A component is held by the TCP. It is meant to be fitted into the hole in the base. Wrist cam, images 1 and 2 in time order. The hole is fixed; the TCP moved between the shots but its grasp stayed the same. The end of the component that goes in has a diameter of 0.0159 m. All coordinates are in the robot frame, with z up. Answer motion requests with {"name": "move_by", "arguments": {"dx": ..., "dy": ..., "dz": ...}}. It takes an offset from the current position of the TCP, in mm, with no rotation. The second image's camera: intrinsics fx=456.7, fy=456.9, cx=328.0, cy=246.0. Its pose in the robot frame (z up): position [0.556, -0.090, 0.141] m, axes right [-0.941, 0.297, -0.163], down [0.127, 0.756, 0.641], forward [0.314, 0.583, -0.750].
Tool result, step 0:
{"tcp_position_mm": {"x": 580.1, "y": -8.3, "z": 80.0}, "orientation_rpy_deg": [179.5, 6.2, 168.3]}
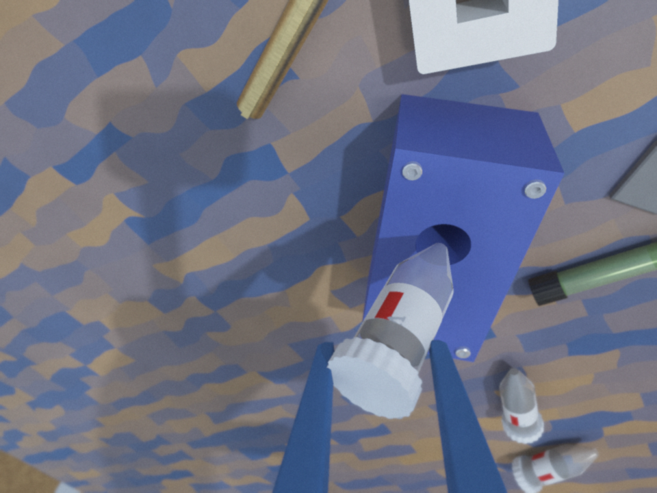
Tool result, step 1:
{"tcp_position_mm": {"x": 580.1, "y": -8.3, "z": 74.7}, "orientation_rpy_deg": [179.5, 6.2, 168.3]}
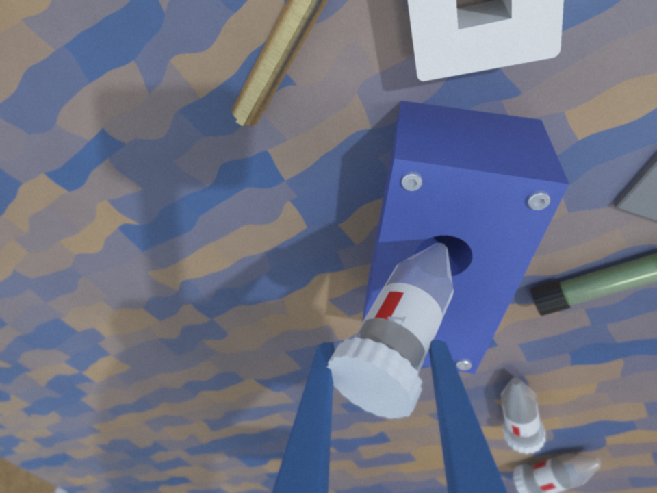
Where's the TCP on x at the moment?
580.1 mm

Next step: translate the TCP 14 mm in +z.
{"name": "move_by", "arguments": {"dx": 0.0, "dy": 0.0, "dz": 14.0}}
